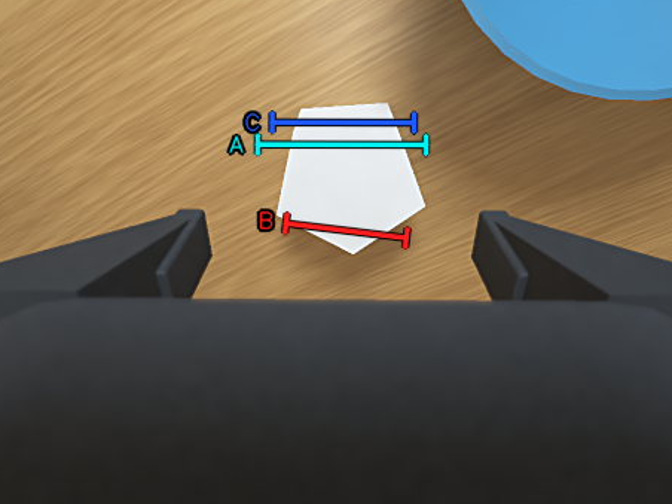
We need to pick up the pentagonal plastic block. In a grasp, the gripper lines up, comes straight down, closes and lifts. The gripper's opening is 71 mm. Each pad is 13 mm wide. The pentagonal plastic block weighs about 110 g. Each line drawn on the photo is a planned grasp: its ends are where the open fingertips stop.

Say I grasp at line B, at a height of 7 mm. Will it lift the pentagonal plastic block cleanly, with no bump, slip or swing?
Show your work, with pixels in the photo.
Open fingertips: [286, 223] and [406, 237]
Way in: clear.
The fingers overlap it by 27 mm from their tips.
They meet a corner or a slope.
That's too steep for friction to hold.
Answer: No.
